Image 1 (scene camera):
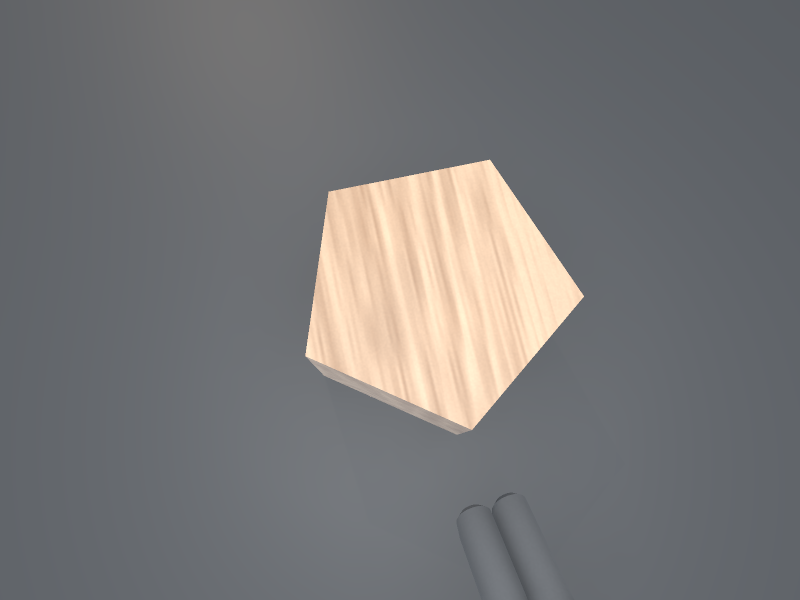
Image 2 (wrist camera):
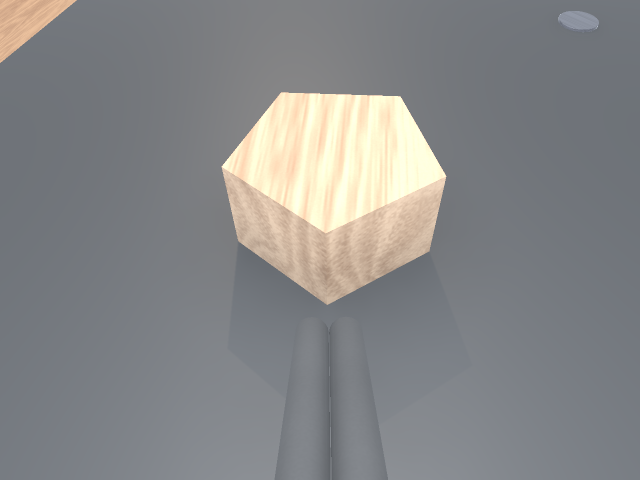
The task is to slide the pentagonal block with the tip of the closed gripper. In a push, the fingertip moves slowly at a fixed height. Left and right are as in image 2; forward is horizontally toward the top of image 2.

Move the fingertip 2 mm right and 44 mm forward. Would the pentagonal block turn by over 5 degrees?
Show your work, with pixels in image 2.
The push goes from (329, 342) to (333, 239).
In image 2, it goes mostly up.
The center of mass is at (334, 188). Projected to the push's height, it's at (334, 197).
The push's line passes through the center of mass.
Pushing up, through the center of mass, slides it with almost no turn.
Answer: No.

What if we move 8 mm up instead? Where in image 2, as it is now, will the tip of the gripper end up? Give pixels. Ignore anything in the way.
(328, 329)

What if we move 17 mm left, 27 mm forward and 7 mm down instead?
(283, 286)

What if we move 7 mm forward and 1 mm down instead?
(328, 325)

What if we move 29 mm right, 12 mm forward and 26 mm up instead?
(422, 263)

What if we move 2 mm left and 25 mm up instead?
(322, 301)
